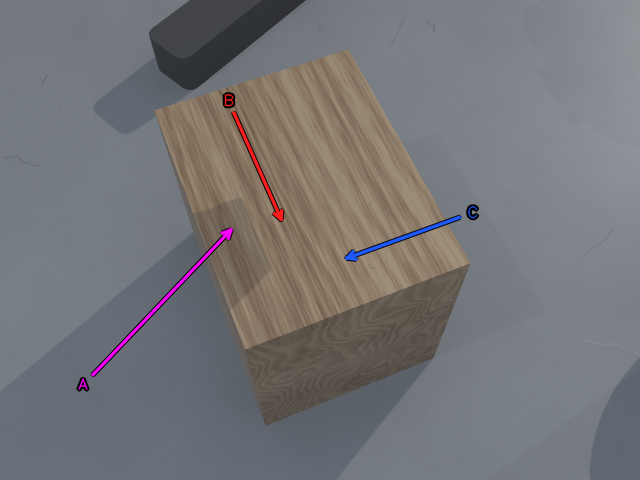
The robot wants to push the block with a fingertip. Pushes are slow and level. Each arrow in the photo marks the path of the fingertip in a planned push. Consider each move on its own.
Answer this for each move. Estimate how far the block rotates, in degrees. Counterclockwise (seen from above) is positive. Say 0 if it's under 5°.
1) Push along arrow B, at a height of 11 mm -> 0
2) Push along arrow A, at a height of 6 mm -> -36
